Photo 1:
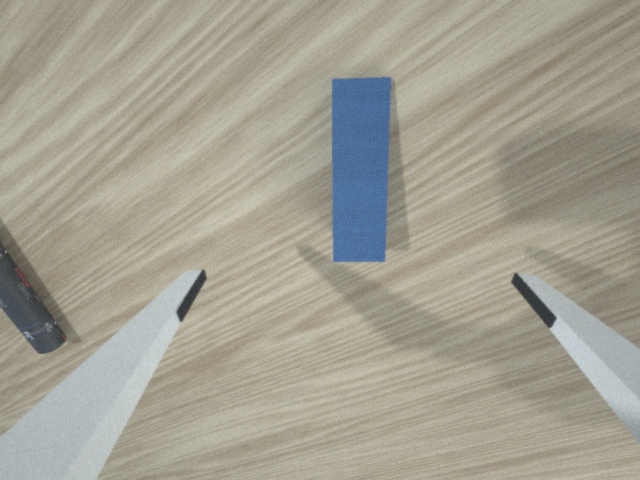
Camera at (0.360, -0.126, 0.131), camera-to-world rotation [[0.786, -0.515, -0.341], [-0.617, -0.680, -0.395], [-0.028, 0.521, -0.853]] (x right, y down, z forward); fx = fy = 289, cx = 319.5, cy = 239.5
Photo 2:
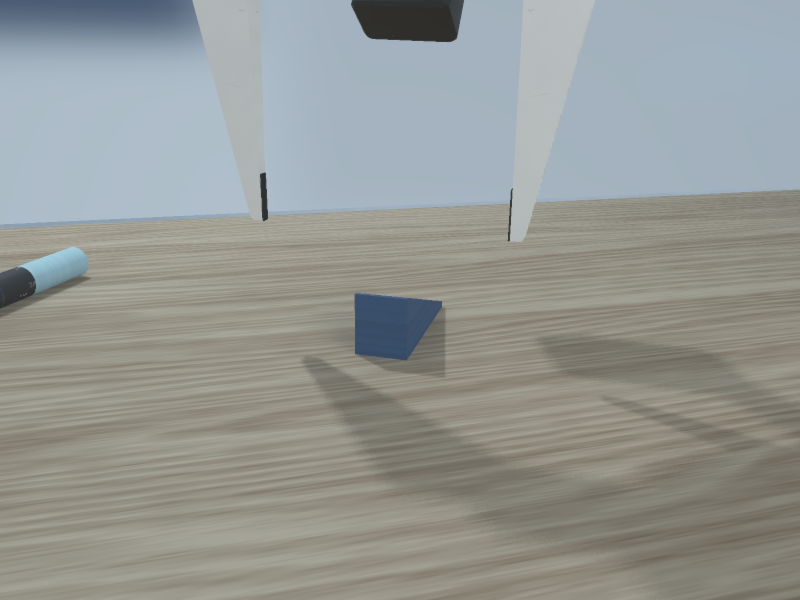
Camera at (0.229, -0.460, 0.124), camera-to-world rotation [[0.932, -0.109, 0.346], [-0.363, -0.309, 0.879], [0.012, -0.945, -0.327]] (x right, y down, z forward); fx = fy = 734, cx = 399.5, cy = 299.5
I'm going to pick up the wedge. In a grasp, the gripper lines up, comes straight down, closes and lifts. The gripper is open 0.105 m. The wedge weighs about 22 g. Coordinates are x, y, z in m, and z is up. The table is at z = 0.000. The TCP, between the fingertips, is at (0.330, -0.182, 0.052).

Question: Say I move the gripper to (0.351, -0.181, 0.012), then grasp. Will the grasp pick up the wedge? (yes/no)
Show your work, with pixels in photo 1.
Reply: Open fingertips: (269, 193) and (511, 194)
Their height above the table: 0.012 m
Way in: clear.
The fingers overlap it by 0.008 m from their tips.
Width at the pads: 0.022 m
Once gripped, the pads press on it head-on.
Weight: about 22 g
Center of mass: (358, 192), 0.001 m horizontally from the middle of where it's gripped
The pads can hold that.
Answer: yes

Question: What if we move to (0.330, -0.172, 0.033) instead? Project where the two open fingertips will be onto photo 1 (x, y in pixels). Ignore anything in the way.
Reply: (203, 227) and (477, 229)
